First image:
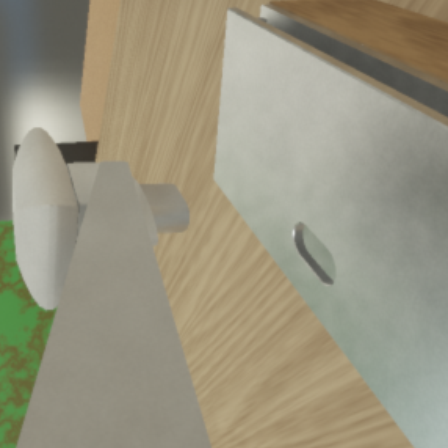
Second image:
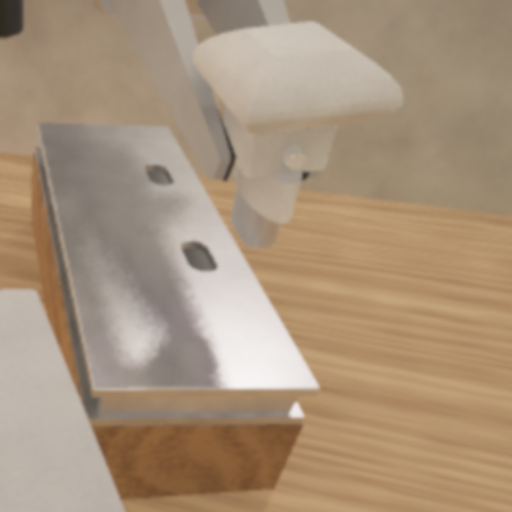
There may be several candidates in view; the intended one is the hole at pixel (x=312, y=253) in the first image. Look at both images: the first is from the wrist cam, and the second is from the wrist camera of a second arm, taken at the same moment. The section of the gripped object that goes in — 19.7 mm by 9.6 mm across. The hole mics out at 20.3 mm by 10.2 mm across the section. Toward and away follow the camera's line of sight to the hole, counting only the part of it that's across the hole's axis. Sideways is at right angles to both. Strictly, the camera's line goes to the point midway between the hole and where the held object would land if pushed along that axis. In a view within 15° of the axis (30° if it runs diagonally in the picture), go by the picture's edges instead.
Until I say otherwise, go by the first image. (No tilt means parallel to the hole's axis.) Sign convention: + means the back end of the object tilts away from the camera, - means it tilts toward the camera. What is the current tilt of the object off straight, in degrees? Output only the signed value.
-5

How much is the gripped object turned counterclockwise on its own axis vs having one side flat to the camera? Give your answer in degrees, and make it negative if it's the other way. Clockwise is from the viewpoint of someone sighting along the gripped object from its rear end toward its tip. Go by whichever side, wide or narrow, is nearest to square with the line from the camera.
-34

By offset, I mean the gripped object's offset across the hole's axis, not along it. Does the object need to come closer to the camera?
Yes.

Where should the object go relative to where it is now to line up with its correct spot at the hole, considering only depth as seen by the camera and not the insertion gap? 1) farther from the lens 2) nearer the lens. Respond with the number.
2

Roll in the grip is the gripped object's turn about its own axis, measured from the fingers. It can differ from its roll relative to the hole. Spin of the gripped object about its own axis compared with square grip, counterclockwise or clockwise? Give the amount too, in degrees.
0°

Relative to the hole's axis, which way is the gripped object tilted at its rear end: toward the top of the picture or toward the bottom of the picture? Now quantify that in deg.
Up, 6°

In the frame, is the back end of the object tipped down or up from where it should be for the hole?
up
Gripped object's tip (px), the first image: (178, 206)
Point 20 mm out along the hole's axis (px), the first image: (242, 265)
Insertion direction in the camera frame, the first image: [0.98, -0.15, 0.15]
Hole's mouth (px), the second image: (198, 255)
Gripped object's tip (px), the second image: (252, 230)
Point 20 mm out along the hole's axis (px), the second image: (214, 203)
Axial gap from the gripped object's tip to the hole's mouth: 27.3 mm
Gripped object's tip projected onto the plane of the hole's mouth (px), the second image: (224, 306)
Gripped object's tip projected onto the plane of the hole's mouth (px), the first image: (261, 194)

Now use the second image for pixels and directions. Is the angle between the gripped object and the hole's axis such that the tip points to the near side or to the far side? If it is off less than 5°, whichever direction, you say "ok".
ok

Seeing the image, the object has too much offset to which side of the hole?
The right

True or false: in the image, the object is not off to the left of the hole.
True
